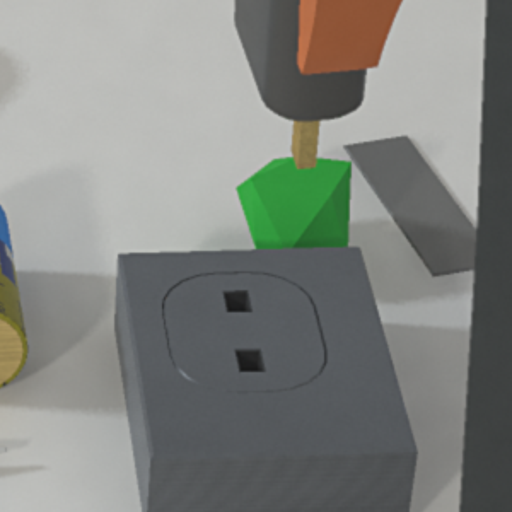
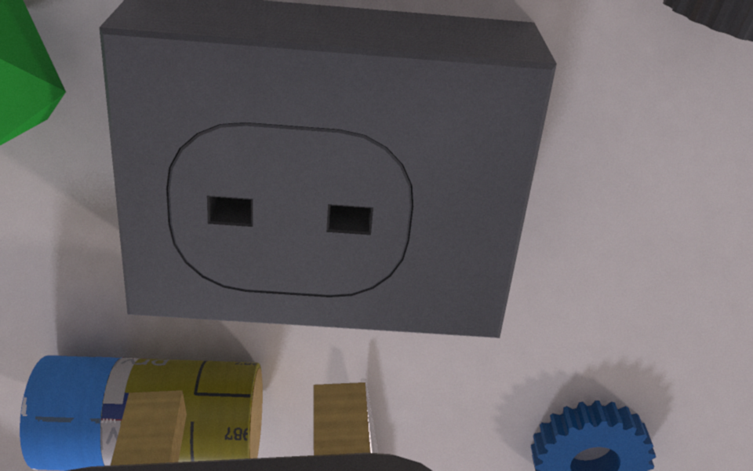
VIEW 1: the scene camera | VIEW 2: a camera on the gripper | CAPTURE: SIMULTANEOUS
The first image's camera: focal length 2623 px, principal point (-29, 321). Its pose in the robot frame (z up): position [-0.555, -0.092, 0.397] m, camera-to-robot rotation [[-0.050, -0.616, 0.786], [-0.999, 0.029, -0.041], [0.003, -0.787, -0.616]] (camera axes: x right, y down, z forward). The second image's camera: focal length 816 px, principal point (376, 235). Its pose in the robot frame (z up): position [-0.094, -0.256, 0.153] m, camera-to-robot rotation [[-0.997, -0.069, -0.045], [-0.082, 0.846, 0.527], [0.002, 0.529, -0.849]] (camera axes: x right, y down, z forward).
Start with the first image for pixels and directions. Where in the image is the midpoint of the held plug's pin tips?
(291, 129)
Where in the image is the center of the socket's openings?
(243, 330)
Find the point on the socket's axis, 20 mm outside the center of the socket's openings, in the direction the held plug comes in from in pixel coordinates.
(249, 260)
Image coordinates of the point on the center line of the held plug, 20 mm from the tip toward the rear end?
(297, 54)
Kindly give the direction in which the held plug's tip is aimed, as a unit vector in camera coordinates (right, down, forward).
[0.02, 0.74, 0.67]
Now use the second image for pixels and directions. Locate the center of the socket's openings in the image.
(290, 215)
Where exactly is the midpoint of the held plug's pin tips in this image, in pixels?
(249, 396)
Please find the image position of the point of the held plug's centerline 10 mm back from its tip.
(244, 460)
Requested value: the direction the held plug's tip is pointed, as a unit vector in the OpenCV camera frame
[-0.07, -0.55, 0.83]
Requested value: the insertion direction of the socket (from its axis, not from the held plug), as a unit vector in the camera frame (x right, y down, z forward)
[0.00, -0.53, 0.85]
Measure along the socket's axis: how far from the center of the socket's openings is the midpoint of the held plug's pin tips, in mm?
55.1 mm
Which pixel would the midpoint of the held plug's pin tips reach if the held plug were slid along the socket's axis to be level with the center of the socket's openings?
(289, 182)
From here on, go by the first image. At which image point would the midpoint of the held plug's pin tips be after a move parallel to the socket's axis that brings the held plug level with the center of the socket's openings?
(273, 328)
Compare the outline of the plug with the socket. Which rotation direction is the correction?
Clockwise
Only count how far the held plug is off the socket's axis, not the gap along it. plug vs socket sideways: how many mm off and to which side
6.7 mm, right
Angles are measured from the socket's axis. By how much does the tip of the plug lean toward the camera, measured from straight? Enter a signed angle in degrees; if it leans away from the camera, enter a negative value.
-4°
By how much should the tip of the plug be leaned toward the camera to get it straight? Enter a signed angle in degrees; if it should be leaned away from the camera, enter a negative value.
4°
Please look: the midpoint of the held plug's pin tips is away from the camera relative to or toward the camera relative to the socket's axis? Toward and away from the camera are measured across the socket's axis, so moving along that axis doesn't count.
Away
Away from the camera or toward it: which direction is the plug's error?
Away from the camera.
